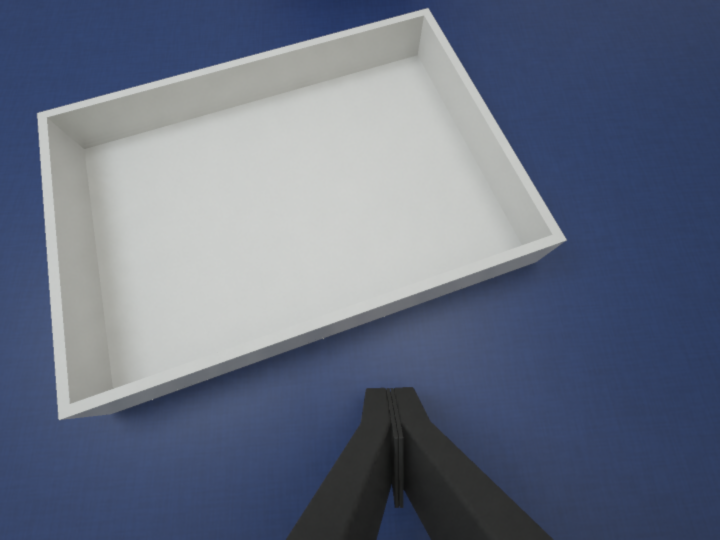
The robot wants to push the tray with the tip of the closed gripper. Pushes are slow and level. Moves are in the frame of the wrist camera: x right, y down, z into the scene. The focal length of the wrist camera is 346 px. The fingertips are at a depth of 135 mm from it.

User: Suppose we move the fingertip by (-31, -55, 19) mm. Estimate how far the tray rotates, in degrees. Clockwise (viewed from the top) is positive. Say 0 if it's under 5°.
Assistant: 0

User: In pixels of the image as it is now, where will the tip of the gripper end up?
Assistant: (316, 274)
